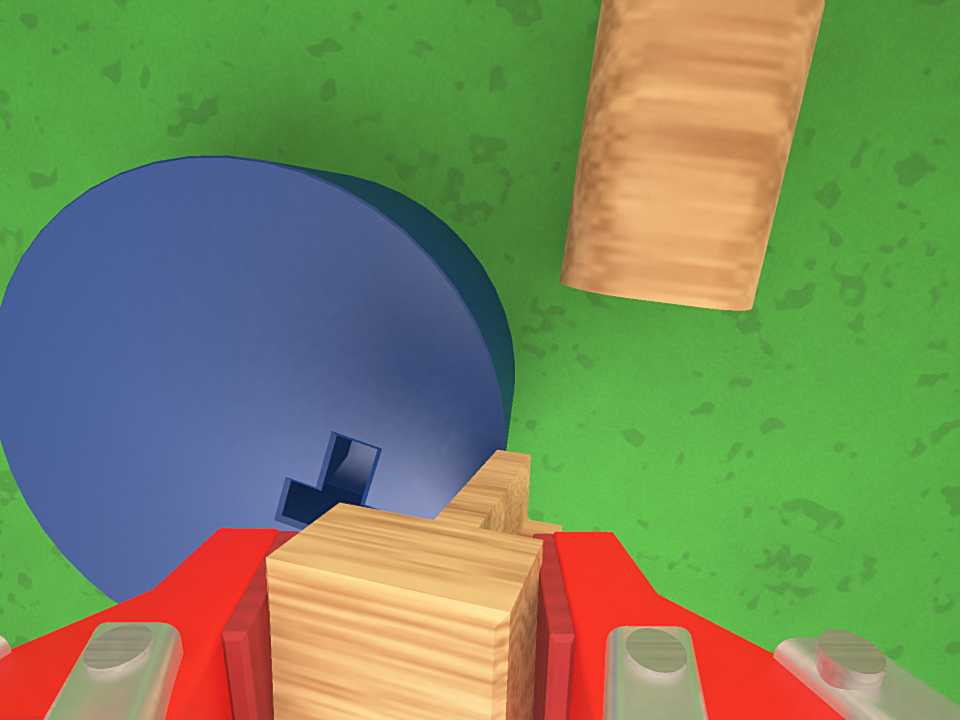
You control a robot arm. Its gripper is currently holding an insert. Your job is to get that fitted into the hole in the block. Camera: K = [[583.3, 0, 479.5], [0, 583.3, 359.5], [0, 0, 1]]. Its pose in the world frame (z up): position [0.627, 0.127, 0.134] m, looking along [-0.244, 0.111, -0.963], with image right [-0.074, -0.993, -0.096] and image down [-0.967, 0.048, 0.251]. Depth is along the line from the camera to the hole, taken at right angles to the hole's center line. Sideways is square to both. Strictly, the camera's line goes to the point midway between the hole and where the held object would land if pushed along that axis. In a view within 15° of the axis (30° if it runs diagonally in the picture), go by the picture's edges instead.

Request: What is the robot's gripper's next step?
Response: Tilt the insert's back end 13° right, pivoting on its tip. Roll it 18° clockwise, as seen from its back end. Shift the insert 27.7 mm left and 11.8 mm farther from the camera. Then slide it straight in.
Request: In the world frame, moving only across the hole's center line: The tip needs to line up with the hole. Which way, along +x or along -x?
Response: +x
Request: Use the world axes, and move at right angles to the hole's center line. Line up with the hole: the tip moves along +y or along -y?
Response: +y
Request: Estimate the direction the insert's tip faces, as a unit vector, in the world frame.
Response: [-0.09, -0.21, -0.97]
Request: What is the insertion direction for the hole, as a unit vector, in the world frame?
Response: [0.00, 0.00, -1.00]
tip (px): (511, 500)
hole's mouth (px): (341, 490)
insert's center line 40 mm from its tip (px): (410, 655)
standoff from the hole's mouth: 2.9 mm
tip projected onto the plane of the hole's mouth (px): (512, 492)
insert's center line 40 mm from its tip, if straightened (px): (494, 693)
